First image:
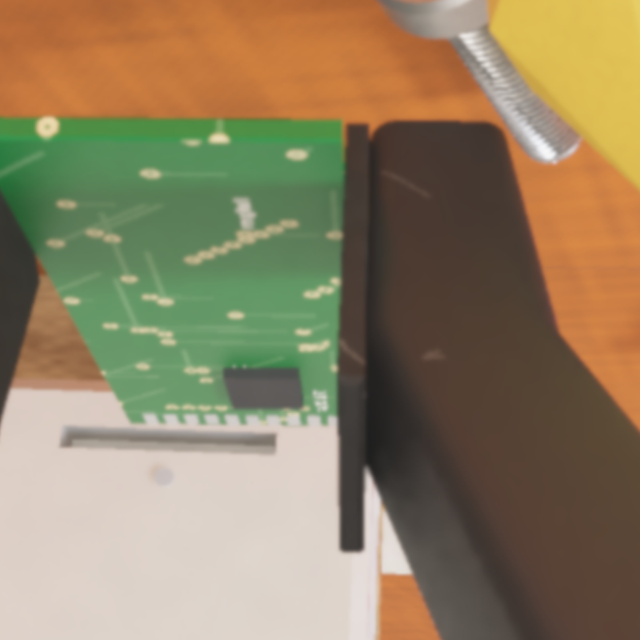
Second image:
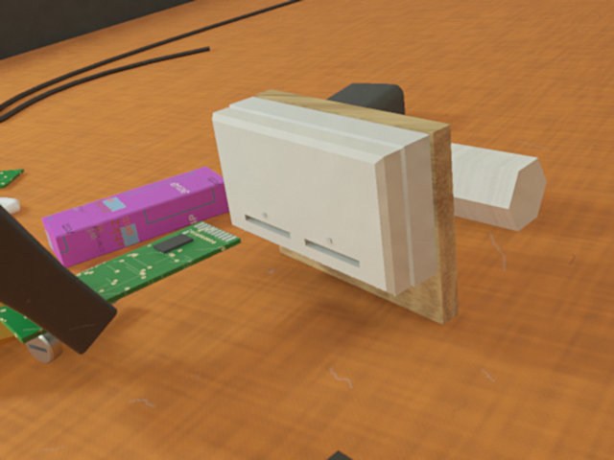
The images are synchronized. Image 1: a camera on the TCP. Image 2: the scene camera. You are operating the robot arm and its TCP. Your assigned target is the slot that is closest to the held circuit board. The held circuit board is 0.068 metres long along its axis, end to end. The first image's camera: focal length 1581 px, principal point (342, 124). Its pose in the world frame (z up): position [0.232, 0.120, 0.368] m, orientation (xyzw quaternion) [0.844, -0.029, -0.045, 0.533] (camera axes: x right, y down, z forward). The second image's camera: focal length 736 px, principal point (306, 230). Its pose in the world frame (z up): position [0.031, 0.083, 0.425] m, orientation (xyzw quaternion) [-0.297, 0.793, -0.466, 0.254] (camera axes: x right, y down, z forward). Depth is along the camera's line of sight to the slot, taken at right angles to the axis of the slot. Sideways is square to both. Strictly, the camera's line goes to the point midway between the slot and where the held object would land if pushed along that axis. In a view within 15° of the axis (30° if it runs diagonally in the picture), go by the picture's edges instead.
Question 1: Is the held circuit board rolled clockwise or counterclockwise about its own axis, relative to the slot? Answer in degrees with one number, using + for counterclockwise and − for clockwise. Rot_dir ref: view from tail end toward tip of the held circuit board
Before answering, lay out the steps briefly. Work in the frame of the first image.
Across its tip, its midline runs from (131, 416) to (355, 419)
Matched to the slot, that would run from (131, 413) to (355, 422)
So it's rolled about 2° counterclockwise
Answer: 2
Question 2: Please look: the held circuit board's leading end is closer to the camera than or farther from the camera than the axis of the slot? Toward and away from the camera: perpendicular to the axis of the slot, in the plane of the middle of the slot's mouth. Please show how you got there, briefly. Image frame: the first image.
The first image: tip at (243, 417), slot at (168, 440)
The second image: tip at (221, 231), slot at (266, 226)
Let g be the gap along the axis, d the offset away from the first image's camera, and s the offset to the right in the first image
s ≈ 7.9 mm
In the first image it looks -1.8 mm out along the axis: 0.28 g + 0.96 d - 0.08 s = -1.8
In the second image it looks 13.6 mm out along the axis: 0.86 g + 0.01 d + 0.51 s = 13.6
Solving: g = 11.2 mm, d = -4.5 mm
Answer: closer
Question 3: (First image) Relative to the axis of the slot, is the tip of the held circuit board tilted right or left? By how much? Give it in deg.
left, 1°
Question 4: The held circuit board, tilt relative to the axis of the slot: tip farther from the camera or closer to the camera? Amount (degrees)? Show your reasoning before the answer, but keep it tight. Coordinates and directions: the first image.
Tip at (243, 417)
50 mm back along its center line: (189, 236)
If it were straight, that would be at (177, 232)
The difference has a component of 8.2 px closer to the camera
At about 13.03 px/mm, that's 8.2 / 13.03 = 0.6 mm
Its tail end leans asin(0.6 / 50) = 1° that way, so its tip points farther from the camera
Answer: farther, 1°
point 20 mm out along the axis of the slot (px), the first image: (139, 387)
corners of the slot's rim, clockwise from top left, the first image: (61, 425), (277, 432), (275, 455), (59, 447)
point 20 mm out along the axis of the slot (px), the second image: (214, 251)
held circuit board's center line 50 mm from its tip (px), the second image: (71, 297)
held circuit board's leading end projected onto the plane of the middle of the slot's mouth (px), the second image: (249, 218)
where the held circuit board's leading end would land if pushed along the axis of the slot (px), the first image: (253, 445)
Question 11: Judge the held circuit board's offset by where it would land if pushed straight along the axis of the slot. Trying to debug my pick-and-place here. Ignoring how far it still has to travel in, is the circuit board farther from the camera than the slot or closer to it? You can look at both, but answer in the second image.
Farther
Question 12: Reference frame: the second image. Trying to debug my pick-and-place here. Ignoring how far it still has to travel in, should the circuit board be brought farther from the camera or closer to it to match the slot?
Closer
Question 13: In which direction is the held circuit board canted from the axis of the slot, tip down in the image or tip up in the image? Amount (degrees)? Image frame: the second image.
down, 1°
